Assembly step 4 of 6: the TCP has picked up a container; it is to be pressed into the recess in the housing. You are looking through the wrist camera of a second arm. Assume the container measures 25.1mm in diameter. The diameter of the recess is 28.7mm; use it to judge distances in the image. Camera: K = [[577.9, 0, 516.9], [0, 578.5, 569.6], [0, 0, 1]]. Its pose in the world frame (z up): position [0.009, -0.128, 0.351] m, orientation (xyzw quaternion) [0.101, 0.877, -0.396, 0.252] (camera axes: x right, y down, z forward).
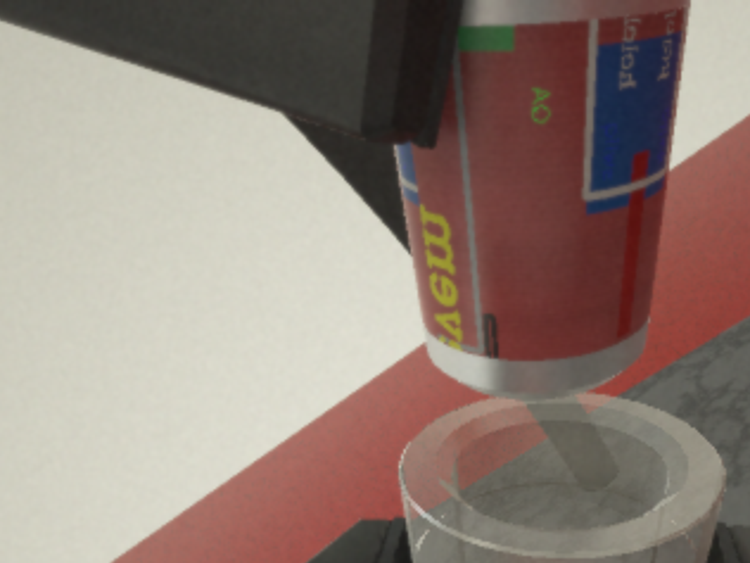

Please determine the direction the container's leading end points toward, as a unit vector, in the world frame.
[0.49, -0.10, -0.87]

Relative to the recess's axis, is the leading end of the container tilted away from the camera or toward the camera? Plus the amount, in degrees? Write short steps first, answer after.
If it were straight, the container would be seen about 71° from end-on
It's seen about 63° from end-on
Its back end leans 71 - 63 = 8° toward the camera, so its leading end points away from the camera
=> 8° away

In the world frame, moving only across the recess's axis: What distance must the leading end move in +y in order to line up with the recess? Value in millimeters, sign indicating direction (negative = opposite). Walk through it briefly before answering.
Move right ≈ 3.3 mm, along [-0.86, 0.03, -0.51]
Move away from the camera ≈ -1.1 mm, along [-0.01, -1.00, -0.04]
y: 3.3 × 0.03 + -1.1 × -1.0 = 1.2 mm
=> 1.2

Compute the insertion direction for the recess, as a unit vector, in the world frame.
[0.51, 0.03, -0.86]

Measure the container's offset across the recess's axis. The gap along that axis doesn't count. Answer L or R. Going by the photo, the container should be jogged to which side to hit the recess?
R

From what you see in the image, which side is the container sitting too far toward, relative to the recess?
The left

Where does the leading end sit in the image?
[535, 352]

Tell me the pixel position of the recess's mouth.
[560, 455]

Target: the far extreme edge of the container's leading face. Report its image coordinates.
[537, 313]

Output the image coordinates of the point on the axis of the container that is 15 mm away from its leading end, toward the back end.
[533, 207]

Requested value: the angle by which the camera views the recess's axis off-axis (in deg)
61

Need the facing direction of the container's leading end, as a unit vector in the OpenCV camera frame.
[0.04, 0.68, 0.73]

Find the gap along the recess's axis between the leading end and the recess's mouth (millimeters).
12.9

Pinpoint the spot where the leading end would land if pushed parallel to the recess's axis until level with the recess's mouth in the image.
[534, 450]

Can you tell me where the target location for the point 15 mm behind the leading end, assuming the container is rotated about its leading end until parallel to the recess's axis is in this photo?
[537, 202]

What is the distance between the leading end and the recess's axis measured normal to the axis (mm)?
3.5
